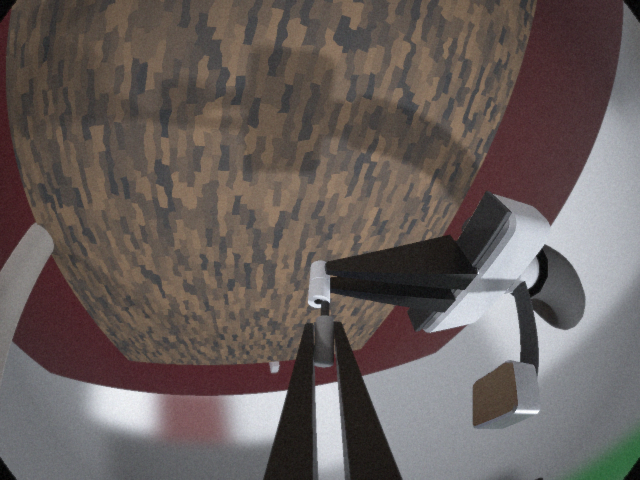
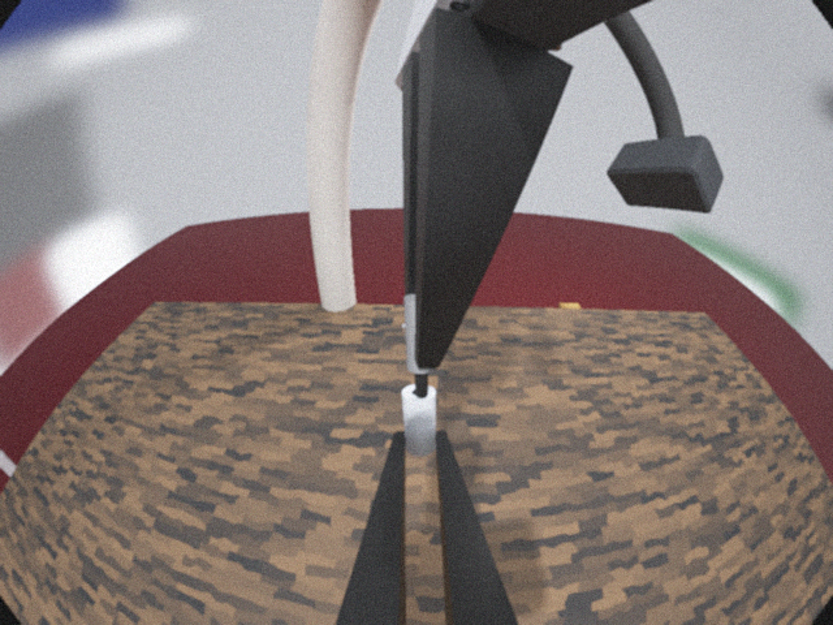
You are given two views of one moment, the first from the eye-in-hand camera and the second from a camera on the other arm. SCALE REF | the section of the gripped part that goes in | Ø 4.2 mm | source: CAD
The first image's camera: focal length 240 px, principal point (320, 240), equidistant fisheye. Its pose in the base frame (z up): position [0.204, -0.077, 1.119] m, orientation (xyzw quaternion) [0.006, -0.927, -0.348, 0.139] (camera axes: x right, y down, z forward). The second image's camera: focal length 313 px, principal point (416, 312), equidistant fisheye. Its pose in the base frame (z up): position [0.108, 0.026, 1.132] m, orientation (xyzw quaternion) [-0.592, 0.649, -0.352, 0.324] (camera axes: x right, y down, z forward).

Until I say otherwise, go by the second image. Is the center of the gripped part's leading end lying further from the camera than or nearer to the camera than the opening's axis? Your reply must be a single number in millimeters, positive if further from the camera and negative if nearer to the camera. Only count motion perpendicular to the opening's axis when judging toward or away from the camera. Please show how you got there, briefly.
The second image: tip at (421, 395), opening at (418, 392)
The first image: tip at (325, 302), opening at (318, 301)
Let g be the gap along the axis, d the offset away from the second image's camera, and s the offset to the right in the second image
s ≈ 0.9 mm
In the second image it looks -1.0 mm out along the axis: 0.86 g + 0.51 d = -1.0
In the first image it looks 3.1 mm across the axis (right is positive): -0.99 d + 0.16 s = 3.1
Solving: g = 0.6 mm, d = -3.0 mm
Final answer: -3.0
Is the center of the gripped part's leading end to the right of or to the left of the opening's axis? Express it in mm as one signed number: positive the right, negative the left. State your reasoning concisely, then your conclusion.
Tip at (421, 395), opening at (418, 392)
Gap along the axis ≈ 0.6 mm
Pushed straight in, it lands at (421, 397)
Its miss has a component of 2.9 px to the right
Scale that way ≈ 3.13 px/mm
Offset = 2.9 / 3.13 = 0.9 mm
Final answer: 0.9
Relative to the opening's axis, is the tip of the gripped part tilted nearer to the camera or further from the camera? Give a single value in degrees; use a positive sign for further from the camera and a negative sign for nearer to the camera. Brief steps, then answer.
If it were straight, the gripped part would be seen about 59° from end-on
It's seen about 59° from end-on
Its rear end leans 59 - 59 = 0°
Final answer: 0
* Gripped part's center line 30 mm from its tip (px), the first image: (323, 360)
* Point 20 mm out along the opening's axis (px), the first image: (317, 338)
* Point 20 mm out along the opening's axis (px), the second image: (416, 334)
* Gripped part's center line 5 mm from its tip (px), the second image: (421, 381)
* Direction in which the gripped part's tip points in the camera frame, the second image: [0.03, 0.96, 0.28]
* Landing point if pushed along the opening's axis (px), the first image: (325, 301)
